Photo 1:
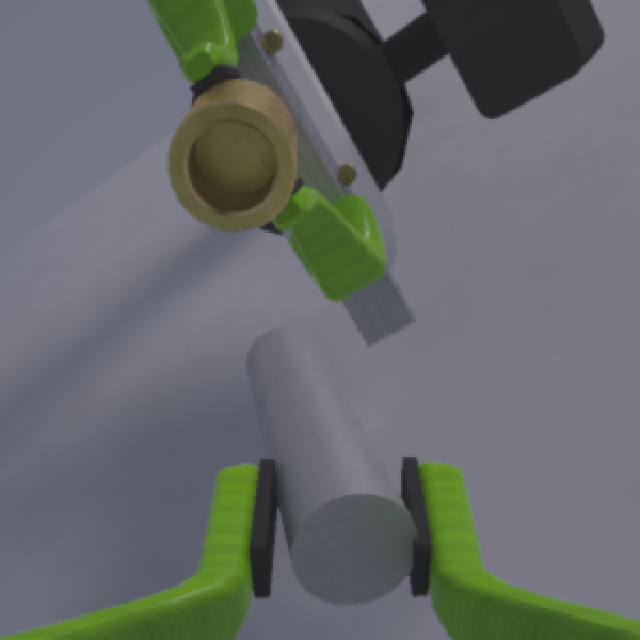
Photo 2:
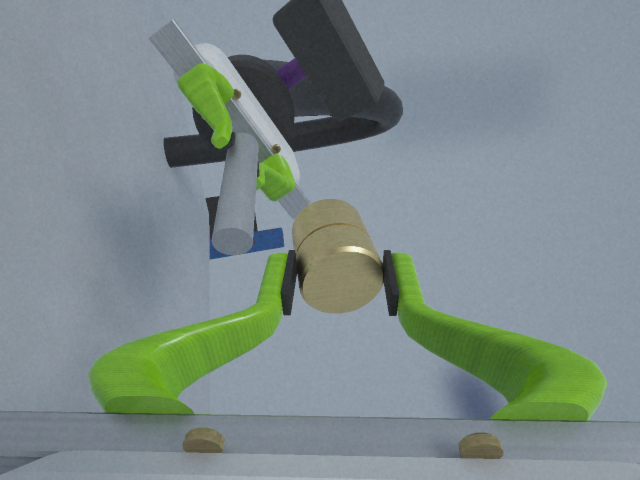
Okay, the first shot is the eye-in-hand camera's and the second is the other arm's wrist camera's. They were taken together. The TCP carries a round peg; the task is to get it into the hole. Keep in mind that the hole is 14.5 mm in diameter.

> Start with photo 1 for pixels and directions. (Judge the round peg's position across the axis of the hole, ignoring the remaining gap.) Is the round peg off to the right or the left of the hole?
It's off to the right.
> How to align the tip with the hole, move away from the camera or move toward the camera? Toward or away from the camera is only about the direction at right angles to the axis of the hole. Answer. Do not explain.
Toward
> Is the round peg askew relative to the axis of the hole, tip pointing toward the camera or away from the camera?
Away
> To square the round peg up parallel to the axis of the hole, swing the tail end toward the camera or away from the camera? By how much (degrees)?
9.9 deg away
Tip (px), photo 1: (284, 363)
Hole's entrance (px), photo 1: (231, 169)
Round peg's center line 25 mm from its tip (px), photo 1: (305, 420)
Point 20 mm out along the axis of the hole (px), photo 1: (220, 204)
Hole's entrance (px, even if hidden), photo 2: (327, 229)
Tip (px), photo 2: (232, 242)
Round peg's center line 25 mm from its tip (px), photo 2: (238, 193)
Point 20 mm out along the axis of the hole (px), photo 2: (317, 198)
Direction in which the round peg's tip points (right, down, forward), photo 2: [0.10, 0.69, -0.71]
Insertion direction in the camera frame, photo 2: [0.16, 0.53, -0.83]
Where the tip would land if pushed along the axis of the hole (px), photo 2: (230, 264)
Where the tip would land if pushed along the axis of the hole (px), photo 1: (285, 334)
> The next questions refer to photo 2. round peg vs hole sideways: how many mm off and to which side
29.2 mm, left
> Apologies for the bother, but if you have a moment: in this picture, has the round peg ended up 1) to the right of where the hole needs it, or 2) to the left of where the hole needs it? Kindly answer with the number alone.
2
